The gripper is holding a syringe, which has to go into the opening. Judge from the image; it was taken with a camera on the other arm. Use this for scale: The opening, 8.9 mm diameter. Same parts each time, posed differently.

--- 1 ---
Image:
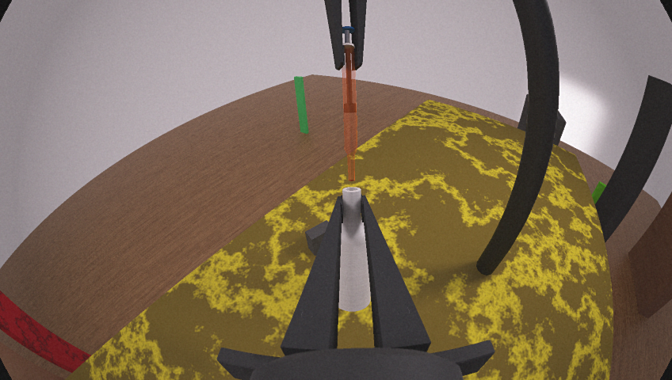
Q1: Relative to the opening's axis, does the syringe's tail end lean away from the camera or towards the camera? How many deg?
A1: 0.0 degrees

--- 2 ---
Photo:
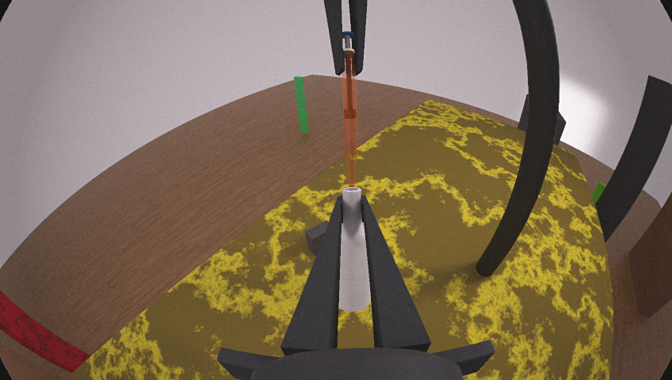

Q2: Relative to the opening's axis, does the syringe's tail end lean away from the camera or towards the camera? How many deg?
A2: 0.0 degrees

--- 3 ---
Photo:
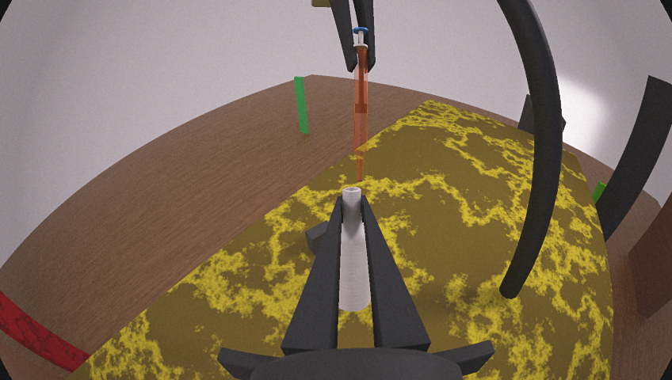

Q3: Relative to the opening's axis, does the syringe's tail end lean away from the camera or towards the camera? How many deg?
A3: 0.6 degrees away

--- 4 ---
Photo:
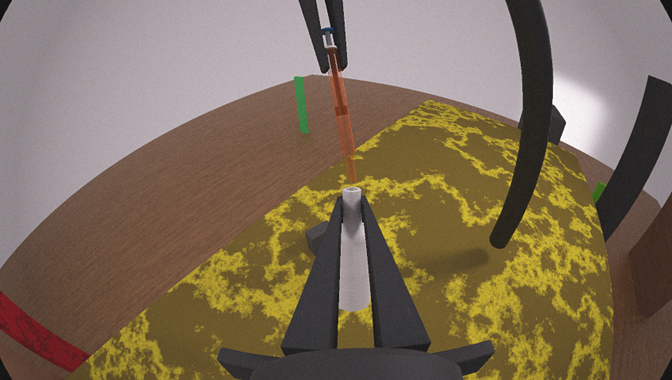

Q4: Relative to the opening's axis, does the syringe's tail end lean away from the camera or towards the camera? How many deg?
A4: 3.5 degrees towards
